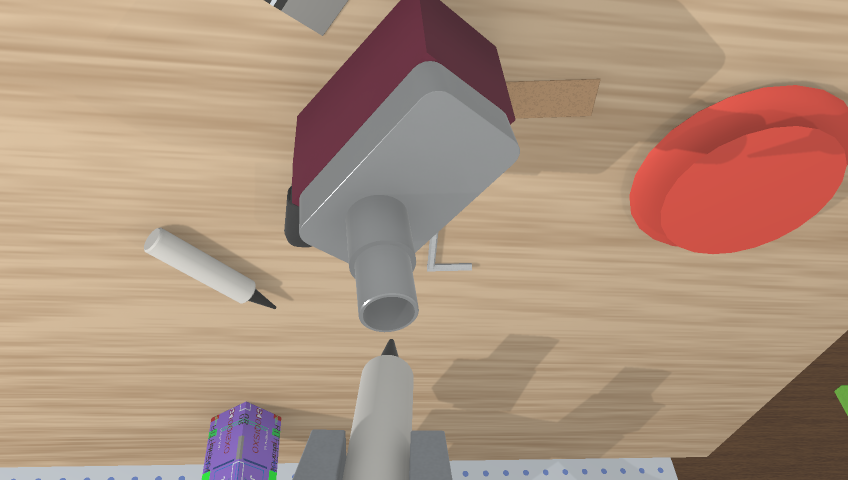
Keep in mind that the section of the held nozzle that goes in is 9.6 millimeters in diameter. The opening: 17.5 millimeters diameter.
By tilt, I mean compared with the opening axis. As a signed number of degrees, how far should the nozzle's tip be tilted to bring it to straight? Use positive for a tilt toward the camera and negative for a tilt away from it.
+25.9°
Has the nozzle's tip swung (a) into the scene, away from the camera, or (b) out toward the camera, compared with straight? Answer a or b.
a
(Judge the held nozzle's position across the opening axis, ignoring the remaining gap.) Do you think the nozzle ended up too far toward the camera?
No
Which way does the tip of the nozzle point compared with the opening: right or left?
Right
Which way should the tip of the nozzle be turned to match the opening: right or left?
Left
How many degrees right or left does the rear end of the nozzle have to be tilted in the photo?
6.2° right.
